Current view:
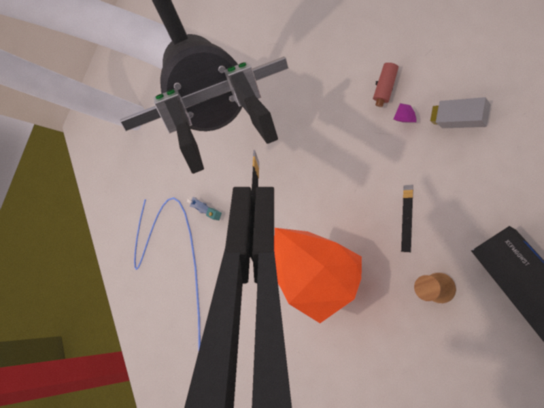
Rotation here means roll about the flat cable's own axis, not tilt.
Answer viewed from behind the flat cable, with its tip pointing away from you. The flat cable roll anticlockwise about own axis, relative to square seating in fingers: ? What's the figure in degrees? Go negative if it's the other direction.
13
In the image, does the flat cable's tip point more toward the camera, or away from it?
away
